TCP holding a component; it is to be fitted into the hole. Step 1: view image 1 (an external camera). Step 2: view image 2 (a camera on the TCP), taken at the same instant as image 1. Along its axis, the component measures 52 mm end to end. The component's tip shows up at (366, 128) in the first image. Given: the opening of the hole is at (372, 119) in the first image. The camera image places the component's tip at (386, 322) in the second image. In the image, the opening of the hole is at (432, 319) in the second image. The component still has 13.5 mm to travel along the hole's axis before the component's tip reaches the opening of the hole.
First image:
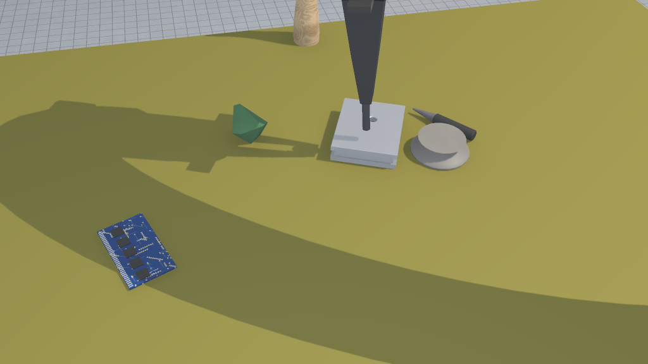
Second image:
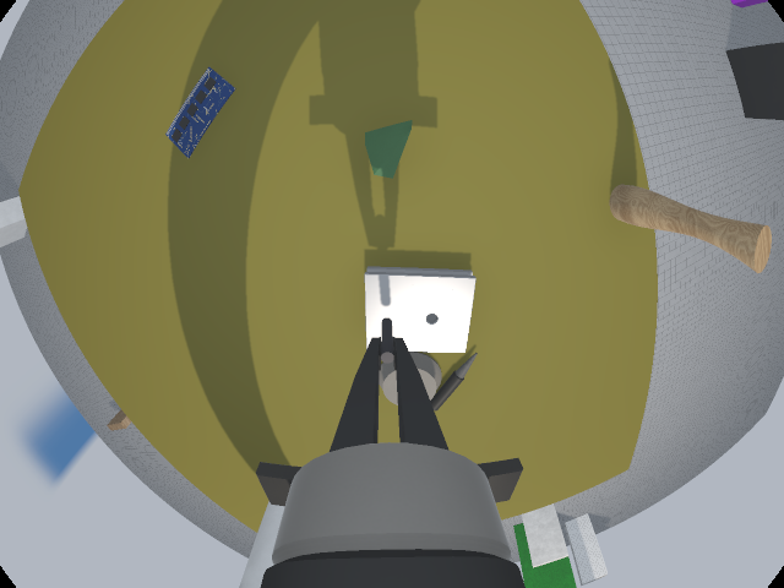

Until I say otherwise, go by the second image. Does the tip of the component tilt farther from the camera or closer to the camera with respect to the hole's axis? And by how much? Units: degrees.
5° farther

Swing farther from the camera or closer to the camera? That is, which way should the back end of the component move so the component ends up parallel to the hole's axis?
farther
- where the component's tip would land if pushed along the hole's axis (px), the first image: (365, 139)
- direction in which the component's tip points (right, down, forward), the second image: [-0.02, -0.30, 0.95]
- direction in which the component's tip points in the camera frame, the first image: [0.05, 0.78, 0.62]
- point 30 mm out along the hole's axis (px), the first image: (375, 95)
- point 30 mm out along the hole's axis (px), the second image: (434, 339)

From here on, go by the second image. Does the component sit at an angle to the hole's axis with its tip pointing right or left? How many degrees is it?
4° left
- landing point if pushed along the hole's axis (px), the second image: (388, 314)
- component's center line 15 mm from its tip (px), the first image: (366, 115)

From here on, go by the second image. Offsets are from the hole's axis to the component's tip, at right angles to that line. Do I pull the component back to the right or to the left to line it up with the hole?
right
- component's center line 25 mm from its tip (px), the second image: (387, 337)

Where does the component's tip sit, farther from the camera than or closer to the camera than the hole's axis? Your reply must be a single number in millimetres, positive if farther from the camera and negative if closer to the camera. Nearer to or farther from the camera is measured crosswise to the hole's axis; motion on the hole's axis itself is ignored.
-4.5

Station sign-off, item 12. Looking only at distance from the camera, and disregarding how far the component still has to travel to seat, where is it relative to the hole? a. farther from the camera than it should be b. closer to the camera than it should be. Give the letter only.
b
